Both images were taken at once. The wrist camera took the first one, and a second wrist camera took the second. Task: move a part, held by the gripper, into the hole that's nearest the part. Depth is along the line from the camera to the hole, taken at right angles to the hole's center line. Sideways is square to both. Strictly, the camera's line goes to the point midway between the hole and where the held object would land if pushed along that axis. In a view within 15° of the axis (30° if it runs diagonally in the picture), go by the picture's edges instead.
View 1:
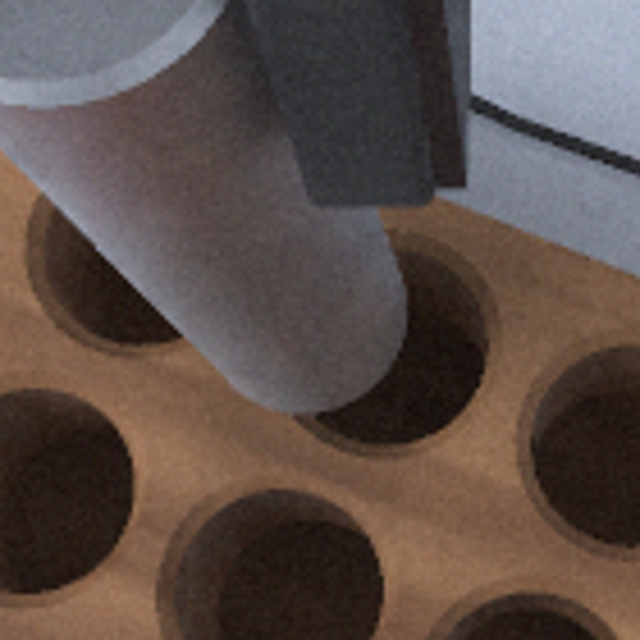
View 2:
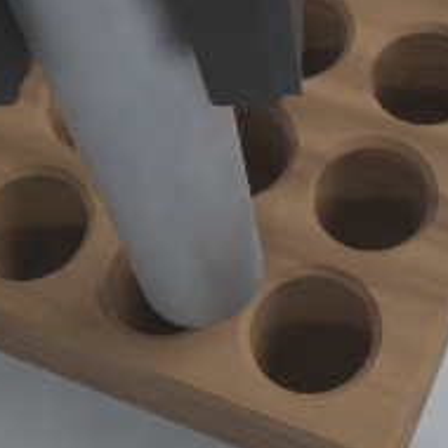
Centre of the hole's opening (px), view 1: [386, 342]
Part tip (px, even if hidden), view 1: [306, 314]
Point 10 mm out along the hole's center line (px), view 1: [380, 324]
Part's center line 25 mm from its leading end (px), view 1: [272, 261]
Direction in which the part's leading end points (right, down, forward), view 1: [0.00, 0.22, 0.98]
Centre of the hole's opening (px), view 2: [164, 275]
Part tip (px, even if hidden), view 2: [202, 271]
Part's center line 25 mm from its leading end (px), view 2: [184, 213]
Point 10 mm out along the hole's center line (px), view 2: [154, 254]
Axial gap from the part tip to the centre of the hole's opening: 6.0 mm
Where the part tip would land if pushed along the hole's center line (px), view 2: [207, 284]
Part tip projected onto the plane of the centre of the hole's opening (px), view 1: [312, 325]
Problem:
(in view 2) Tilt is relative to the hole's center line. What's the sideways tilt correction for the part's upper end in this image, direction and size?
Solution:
Left, 2°
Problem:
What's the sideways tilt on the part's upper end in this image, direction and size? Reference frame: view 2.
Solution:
Right, 2°
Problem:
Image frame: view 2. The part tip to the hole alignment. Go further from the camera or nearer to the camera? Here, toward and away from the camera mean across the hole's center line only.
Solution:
Further
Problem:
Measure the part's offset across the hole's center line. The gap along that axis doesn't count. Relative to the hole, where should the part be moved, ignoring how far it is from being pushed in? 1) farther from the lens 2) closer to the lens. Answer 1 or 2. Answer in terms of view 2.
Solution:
1
